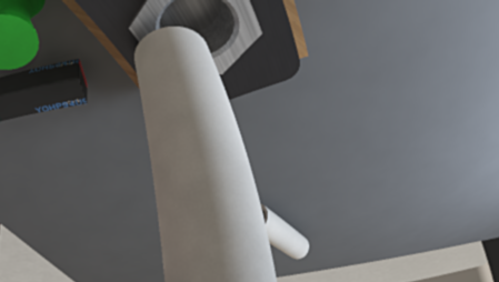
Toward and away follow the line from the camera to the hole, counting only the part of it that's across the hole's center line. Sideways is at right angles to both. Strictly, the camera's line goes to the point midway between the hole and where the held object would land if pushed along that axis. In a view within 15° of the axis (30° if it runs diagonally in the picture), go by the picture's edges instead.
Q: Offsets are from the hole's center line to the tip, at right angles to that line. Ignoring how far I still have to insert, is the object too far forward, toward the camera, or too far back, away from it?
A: It's too far back.
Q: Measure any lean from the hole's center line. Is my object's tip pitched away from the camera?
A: No.
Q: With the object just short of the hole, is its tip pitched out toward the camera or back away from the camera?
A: Out toward the camera
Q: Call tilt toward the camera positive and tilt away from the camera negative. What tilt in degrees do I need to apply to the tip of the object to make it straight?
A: -3°
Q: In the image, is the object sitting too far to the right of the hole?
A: No
